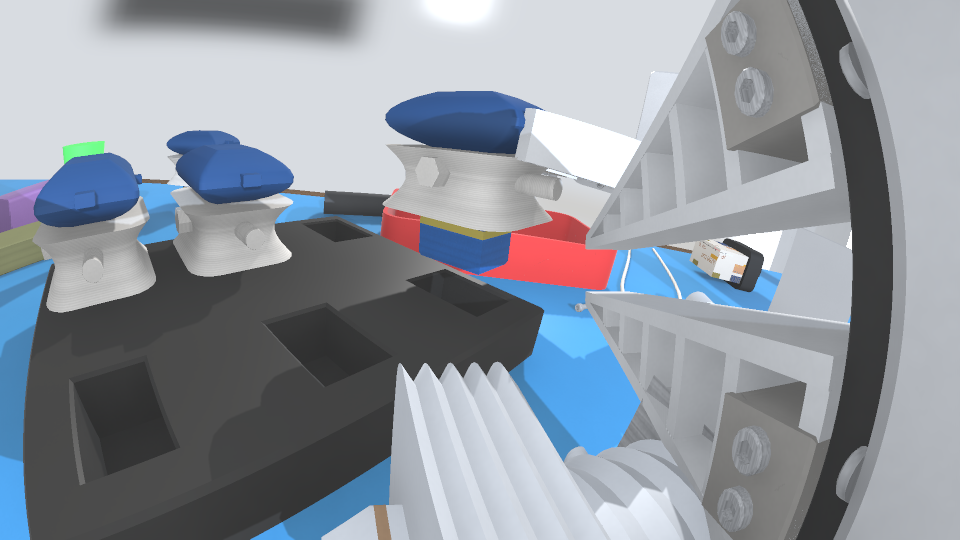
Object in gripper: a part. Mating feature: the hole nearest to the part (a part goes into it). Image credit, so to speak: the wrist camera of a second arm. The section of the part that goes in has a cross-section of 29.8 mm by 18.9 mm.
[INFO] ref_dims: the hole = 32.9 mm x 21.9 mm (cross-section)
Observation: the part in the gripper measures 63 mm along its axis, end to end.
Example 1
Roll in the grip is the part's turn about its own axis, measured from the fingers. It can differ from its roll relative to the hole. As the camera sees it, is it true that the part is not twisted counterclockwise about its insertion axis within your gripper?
No
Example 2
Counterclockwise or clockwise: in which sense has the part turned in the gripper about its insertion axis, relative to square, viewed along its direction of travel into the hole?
Counterclockwise
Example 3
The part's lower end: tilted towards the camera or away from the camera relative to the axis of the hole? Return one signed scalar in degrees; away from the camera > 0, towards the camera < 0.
0
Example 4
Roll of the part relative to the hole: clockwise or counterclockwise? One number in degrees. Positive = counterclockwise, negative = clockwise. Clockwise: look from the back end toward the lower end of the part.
0
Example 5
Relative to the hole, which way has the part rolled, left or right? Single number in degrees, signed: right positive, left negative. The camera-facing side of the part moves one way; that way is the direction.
0
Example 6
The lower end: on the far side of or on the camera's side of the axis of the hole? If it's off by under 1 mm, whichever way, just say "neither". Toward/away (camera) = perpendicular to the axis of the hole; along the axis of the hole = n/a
Far side
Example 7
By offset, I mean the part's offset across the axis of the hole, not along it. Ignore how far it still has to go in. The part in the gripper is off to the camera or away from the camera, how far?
Away from the camera, 7.3 mm.
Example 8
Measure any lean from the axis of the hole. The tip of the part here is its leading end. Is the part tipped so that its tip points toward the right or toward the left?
Its tip points toward the right.
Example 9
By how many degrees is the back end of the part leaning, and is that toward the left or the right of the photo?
5°, toward the left.
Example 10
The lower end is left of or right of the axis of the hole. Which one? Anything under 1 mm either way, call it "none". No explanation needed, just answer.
none
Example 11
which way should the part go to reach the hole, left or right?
right
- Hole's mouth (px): (459, 289)
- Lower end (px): (462, 259)
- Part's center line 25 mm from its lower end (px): (468, 196)
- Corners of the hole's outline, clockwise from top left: (408, 280), (445, 270), (509, 299), (476, 315)
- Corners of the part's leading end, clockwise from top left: (420, 254), (450, 246), (505, 264), (478, 274)
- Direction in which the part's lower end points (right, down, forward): [-0.09, 0.94, 0.34]
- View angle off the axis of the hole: 66°
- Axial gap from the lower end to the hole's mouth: 9.9 mm
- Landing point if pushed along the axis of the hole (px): (458, 282)
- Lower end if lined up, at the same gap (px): (463, 266)
